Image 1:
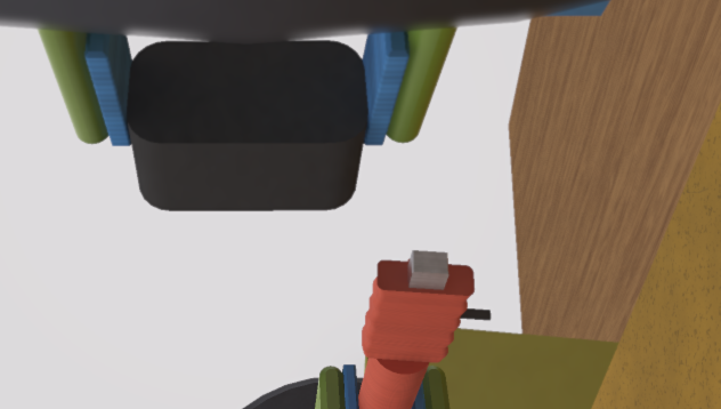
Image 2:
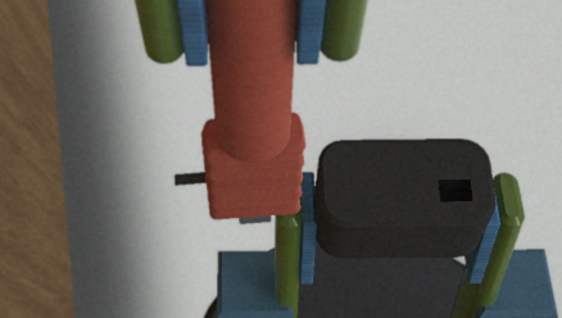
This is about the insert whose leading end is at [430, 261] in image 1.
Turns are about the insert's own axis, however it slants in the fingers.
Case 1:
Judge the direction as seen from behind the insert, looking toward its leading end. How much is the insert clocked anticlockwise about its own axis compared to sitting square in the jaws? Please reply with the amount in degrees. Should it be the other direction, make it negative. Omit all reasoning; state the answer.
4.4
